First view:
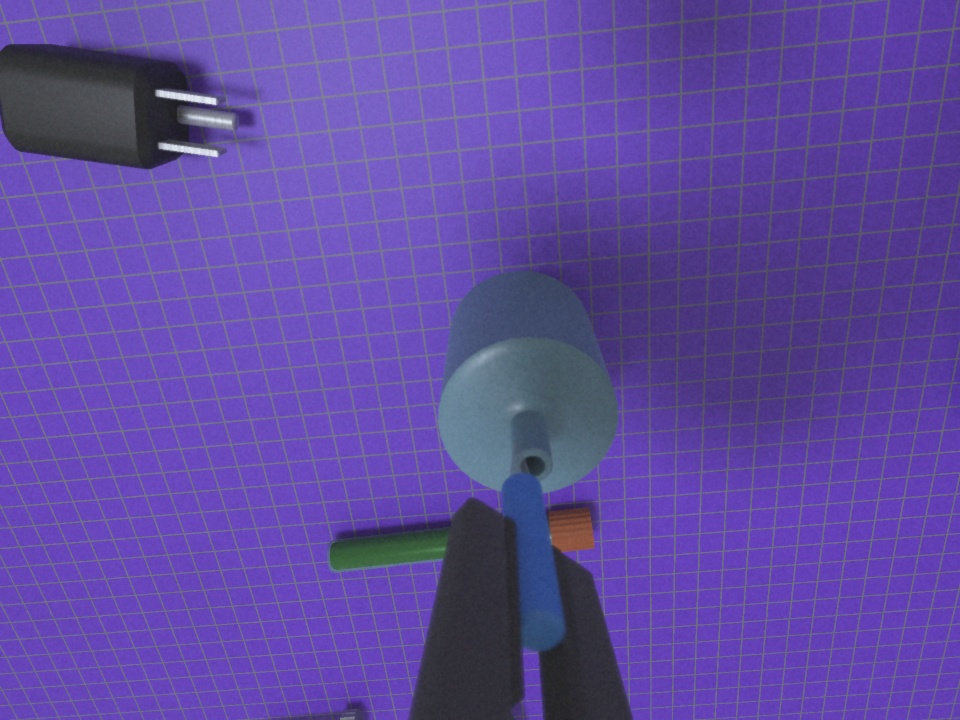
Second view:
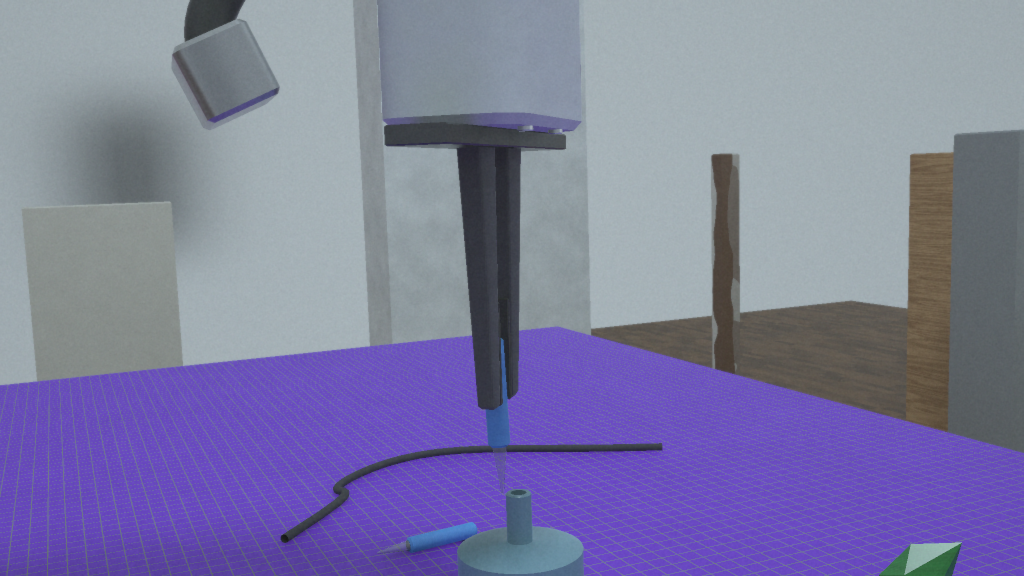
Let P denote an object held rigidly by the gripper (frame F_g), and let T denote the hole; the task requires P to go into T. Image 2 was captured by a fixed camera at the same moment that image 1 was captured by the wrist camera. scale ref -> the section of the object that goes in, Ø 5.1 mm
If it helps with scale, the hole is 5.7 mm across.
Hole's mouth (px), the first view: (532, 466)
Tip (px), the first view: (516, 443)
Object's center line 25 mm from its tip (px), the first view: (524, 512)
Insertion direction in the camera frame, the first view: [0.01, -0.41, 0.91]
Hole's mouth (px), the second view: (518, 492)
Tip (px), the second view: (502, 492)
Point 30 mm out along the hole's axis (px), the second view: (515, 410)
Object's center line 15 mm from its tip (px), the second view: (499, 450)
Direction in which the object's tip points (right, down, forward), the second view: [0.07, 0.99, 0.10]
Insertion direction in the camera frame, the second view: [0.03, 0.99, 0.12]
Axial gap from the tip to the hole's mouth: 2.2 mm
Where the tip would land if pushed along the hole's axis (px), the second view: (502, 498)
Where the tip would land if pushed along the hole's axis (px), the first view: (515, 438)

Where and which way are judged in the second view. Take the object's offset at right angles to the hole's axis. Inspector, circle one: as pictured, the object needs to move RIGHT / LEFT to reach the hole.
Right

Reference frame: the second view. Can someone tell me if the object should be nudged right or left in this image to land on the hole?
It should be nudged right.

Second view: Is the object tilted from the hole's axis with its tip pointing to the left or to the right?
Right

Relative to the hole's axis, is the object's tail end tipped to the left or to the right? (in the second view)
Left

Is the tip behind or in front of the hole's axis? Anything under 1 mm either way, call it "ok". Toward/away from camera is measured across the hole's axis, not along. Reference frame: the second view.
In front

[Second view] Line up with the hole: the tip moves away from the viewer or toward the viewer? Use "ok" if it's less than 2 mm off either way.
Away

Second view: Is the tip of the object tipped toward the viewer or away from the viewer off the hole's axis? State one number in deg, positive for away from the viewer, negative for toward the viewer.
-1
